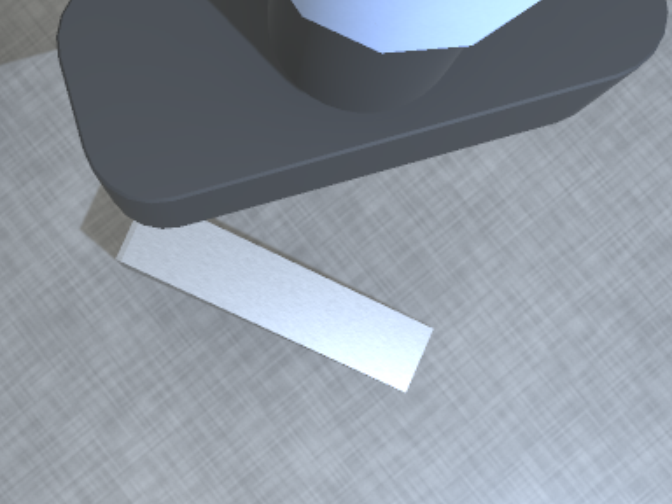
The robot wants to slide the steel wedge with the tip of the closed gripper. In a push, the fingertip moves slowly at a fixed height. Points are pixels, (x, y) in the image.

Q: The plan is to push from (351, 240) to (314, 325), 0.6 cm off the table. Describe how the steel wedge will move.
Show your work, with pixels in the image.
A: In the image, it goes mostly down.
The center of mass is at (241, 279).
The push's line passes right of the center of mass.
Pushing down, right of the center of mass, turns it clockwise.
Answer: It slides, and turns clockwise by about 25° (seen from above).
